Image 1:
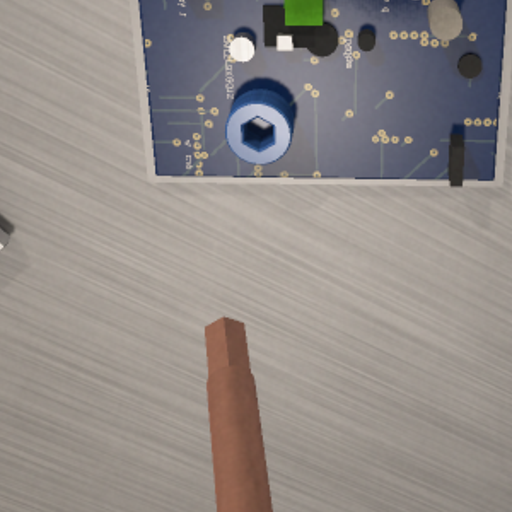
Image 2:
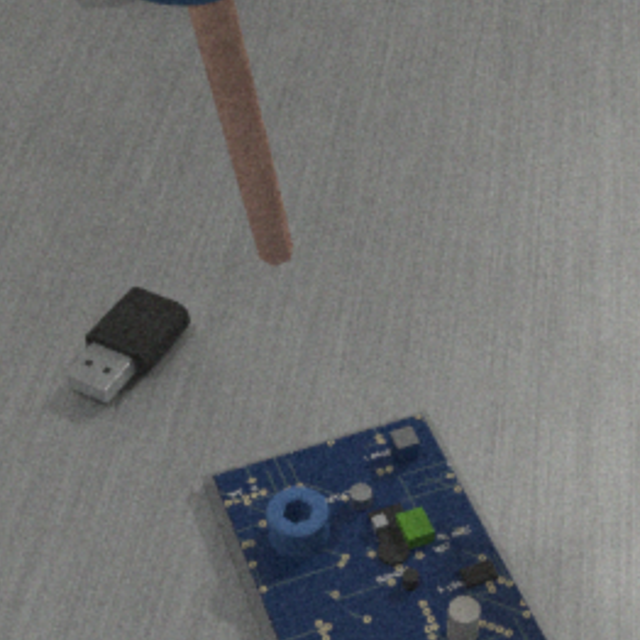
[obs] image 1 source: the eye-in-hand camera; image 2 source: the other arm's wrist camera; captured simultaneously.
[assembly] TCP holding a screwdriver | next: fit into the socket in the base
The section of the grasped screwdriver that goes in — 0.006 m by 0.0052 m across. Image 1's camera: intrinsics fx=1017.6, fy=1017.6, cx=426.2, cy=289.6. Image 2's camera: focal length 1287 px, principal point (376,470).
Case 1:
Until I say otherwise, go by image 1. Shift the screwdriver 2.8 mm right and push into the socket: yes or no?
No. That move goes the wrong way. Swing the screwdriver's back end 13° left and 6° toward the camera, pivoting on its tip. Shift the screwdriver 2.8 mm left. Then push it straight in.
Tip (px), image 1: (225,332)
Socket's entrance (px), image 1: (258,134)
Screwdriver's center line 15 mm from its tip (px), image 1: (233,411)
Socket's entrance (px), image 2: (297,510)
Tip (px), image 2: (276,252)
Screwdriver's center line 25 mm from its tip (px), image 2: (250,152)
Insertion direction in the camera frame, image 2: [0.00, 0.63, 0.78]
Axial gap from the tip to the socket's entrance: 72.9 mm
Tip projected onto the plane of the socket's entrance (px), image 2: (297,521)
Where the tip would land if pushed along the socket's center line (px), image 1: (272,139)
